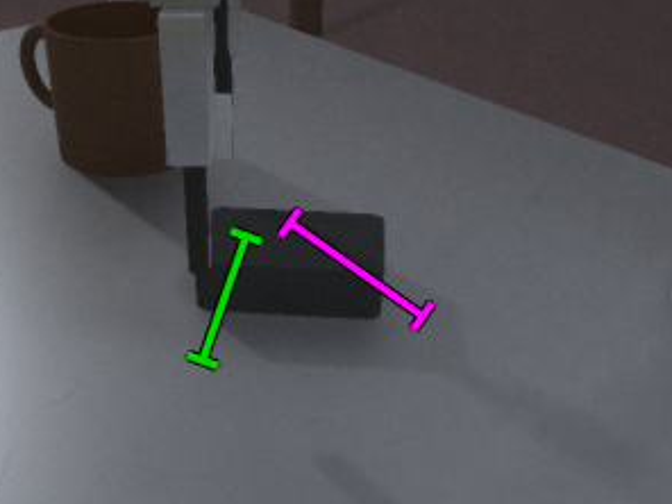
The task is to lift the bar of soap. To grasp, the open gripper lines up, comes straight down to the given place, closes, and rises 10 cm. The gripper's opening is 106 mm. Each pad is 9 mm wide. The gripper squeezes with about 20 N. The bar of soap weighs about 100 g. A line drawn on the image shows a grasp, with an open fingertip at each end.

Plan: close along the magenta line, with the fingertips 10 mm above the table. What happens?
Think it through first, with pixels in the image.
Open fingertips: (290, 222) and (422, 316)
Way in: clear.
The fingers overlap it by 16 mm from their tips.
They meet a corner or a slope.
That's too steep for friction to hold.
Answer: It slips out as the fingers close.
